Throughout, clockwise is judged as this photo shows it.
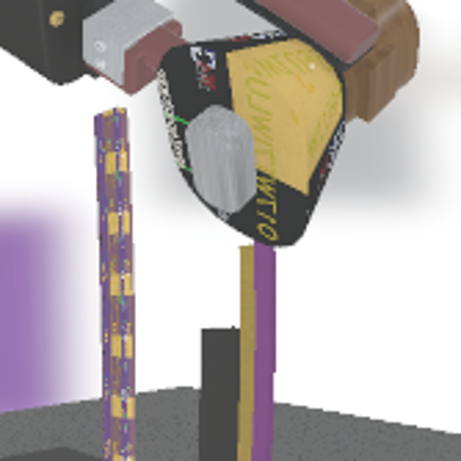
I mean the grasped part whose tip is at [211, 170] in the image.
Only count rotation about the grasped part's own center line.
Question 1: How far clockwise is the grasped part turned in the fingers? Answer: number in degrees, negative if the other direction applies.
-19
